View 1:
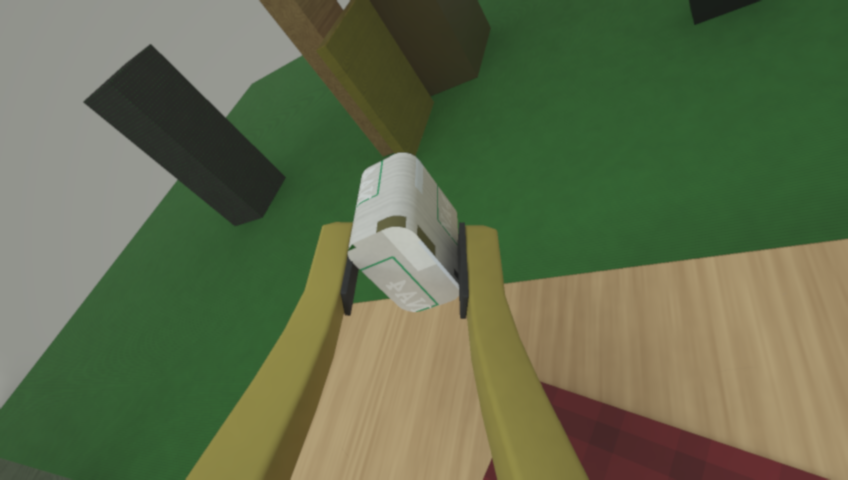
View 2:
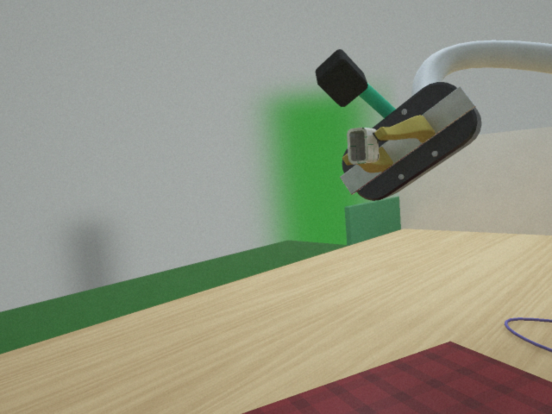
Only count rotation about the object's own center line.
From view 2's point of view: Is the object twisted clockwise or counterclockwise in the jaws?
Clockwise
